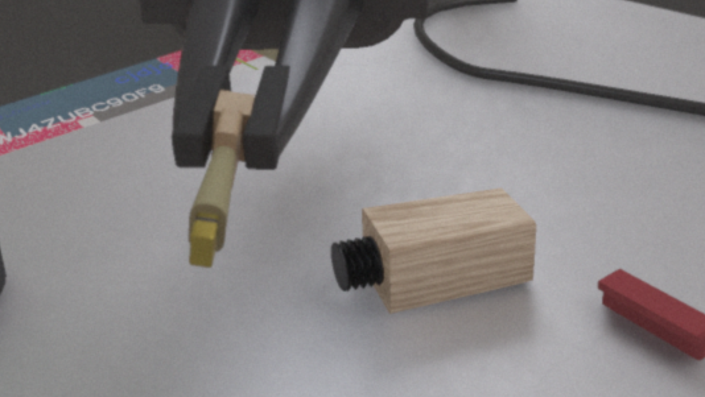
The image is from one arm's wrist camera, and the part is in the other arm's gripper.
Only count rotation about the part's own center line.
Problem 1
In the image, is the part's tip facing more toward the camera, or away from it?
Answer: toward
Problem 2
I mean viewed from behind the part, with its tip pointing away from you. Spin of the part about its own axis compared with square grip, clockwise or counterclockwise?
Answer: counterclockwise
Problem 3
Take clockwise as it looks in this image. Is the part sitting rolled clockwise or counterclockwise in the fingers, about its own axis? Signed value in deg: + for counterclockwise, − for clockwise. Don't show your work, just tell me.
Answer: -9
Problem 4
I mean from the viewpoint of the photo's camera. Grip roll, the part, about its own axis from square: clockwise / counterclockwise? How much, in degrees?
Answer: clockwise, 9 deg
